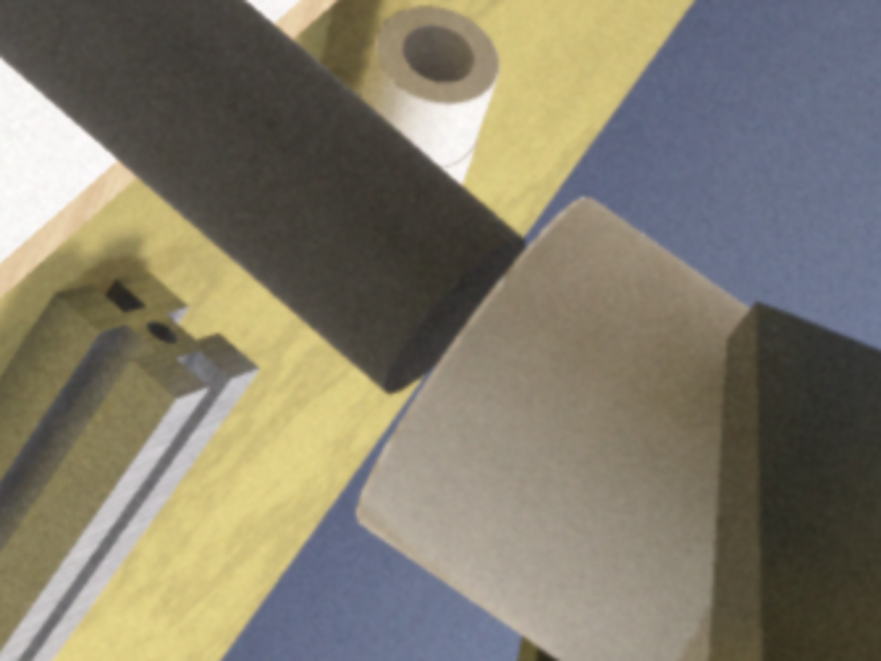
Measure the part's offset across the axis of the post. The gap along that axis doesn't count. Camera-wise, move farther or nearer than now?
Farther
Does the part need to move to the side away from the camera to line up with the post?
Yes
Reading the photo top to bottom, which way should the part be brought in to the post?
Toward the top
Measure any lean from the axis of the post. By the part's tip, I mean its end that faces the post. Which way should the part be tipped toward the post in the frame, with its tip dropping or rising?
rising
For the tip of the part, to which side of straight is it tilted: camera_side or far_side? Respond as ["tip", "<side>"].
["tip", "camera_side"]
